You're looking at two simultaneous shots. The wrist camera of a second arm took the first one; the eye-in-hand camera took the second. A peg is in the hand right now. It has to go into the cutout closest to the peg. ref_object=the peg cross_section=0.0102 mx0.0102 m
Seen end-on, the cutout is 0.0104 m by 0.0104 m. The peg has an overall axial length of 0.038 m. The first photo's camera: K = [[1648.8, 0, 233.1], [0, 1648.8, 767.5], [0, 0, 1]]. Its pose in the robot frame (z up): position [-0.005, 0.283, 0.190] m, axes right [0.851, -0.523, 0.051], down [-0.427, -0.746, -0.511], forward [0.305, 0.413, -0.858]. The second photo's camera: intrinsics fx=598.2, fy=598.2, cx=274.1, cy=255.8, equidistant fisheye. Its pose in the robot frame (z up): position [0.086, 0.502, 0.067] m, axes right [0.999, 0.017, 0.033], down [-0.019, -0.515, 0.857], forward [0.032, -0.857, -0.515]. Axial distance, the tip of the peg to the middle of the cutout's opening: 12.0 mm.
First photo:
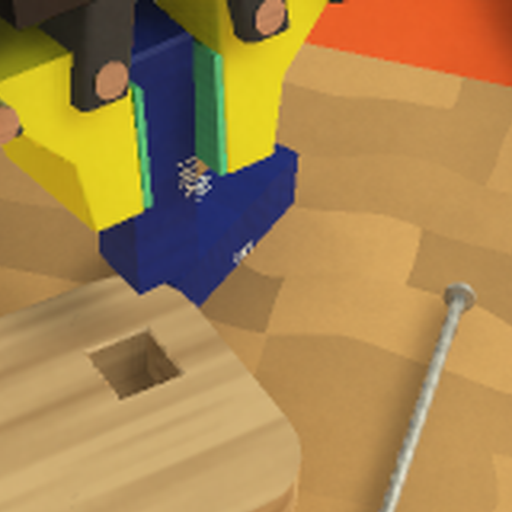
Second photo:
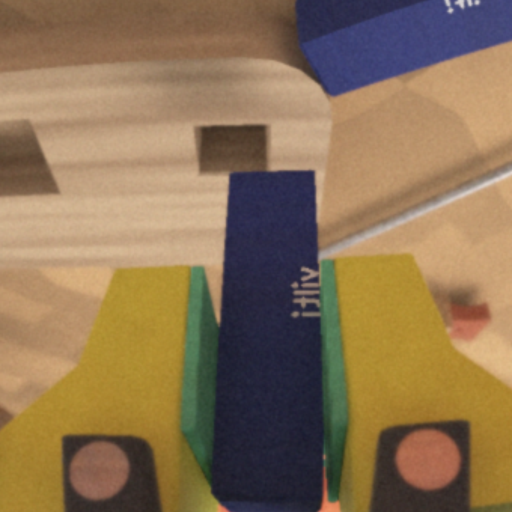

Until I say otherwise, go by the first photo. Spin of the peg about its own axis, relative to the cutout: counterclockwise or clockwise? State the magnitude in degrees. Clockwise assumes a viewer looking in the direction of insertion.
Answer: counterclockwise, 4 degrees
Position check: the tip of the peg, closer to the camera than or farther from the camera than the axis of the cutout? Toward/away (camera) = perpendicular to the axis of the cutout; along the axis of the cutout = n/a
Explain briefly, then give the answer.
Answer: The first photo: tip at (149, 264), cutout at (134, 362)
The second photo: tip at (274, 193), cutout at (231, 151)
Let g be the gap along the axis, d the offset away from the first photo's camera, and s the offset to the right in the first photo
s ≈ 2.2 mm
In the first photo it looks 13.9 mm out along the axis: 0.7 g + 0.71 d = 13.9
In the second photo it looks 5.3 mm out along the axis: 0.75 g - 0.58 d + 0.3 s = 5.3
Solving: g = 12.1 mm, d = 7.6 mm
Answer: farther
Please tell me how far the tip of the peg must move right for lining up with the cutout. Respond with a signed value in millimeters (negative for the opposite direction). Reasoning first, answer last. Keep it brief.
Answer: Tip at (149, 264), cutout at (134, 362)
Gap along the axis ≈ 12.0 mm
Pushed straight in, it lands at (148, 325)
Its miss has a component of 14.6 px right
Scale that way ≈ 6.69 px/mm
Offset = 14.6 / 6.69 = 2.2 mm
Answer: -2.2
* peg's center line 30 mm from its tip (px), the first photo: (139, 84)
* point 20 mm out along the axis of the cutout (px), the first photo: (133, 257)
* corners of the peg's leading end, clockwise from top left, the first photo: (106, 259), (157, 233), (192, 269), (140, 295)
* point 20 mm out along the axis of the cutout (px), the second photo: (230, 271)
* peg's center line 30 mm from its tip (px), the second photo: (271, 428)
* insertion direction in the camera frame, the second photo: [-0.03, -0.86, 0.51]
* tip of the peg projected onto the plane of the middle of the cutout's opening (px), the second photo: (271, 124)
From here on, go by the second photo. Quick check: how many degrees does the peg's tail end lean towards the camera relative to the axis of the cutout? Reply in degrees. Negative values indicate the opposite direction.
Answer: 1
